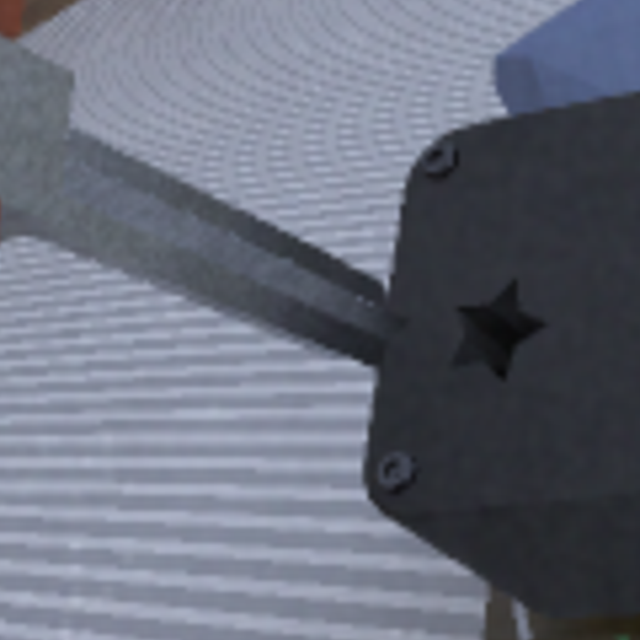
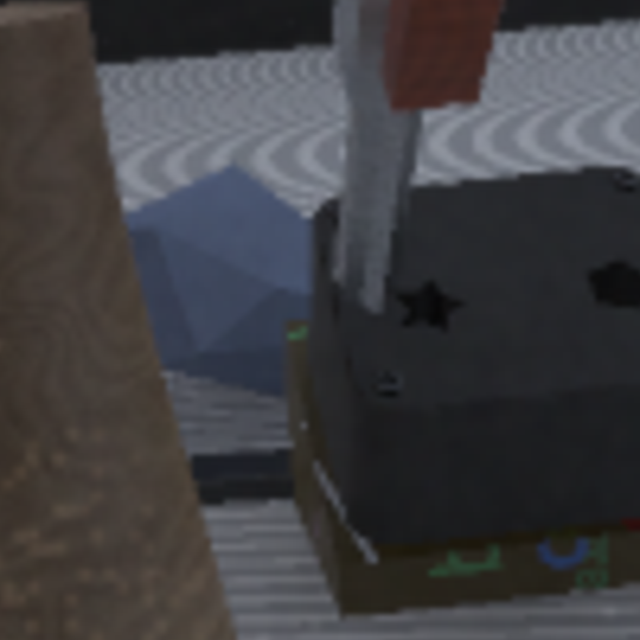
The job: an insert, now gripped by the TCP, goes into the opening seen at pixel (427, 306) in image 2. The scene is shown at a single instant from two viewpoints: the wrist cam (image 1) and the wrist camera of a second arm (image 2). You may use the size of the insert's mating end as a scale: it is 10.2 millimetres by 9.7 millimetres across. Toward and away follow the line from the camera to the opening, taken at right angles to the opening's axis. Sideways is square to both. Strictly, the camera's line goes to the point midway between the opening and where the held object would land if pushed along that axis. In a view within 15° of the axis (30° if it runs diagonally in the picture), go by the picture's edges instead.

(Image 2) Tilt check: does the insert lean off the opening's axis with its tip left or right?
Left

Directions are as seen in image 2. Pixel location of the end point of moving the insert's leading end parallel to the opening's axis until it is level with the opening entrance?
[361, 320]

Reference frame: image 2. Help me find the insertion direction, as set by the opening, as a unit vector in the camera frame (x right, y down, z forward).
[0.05, 0.70, 0.71]

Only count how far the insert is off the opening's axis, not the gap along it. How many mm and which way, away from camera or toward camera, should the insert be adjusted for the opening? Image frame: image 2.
4.4 mm away from the camera.

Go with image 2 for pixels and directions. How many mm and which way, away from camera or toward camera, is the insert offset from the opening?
4.4 mm toward the camera.

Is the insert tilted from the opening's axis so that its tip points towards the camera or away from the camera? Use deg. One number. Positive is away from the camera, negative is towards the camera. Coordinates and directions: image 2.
10

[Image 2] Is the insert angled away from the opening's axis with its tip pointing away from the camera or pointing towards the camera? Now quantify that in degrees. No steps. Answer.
10° away

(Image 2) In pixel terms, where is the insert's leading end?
[363, 289]

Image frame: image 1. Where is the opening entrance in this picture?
[493, 331]

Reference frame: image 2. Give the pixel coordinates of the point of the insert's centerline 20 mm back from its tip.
[372, 216]

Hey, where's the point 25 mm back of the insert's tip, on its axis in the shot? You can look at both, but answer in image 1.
[226, 262]

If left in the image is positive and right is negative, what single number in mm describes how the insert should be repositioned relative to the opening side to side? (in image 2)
-10.4 mm

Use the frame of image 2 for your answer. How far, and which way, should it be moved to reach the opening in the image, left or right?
10.4 mm right

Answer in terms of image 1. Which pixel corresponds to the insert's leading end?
[369, 328]

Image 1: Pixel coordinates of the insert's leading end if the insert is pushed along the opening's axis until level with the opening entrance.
[404, 357]

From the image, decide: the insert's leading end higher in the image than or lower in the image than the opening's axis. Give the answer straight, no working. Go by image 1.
Lower

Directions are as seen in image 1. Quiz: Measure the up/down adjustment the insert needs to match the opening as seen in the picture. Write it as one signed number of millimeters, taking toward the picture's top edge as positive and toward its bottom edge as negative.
+8.5 mm

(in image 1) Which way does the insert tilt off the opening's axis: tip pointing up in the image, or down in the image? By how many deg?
8° up

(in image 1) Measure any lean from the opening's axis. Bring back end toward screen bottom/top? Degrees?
Toward screen top, 8°
